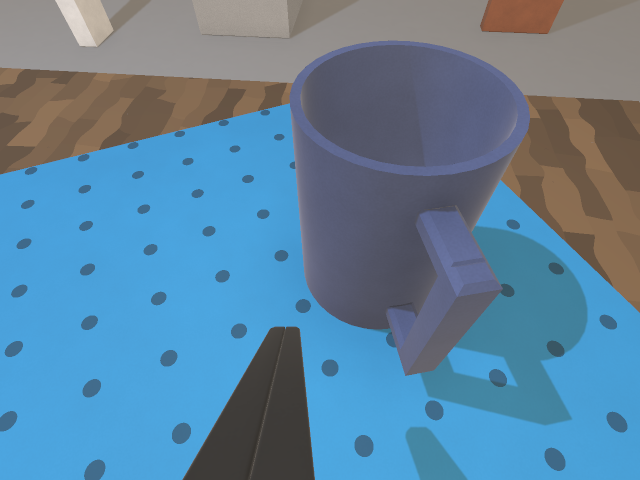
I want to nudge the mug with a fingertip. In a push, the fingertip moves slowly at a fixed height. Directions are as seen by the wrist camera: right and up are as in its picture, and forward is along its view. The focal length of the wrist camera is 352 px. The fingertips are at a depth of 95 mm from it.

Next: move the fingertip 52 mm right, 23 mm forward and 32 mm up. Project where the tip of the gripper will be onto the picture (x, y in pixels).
(446, 219)

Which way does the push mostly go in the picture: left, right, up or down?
right

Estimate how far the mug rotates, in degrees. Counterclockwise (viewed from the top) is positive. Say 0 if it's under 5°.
19
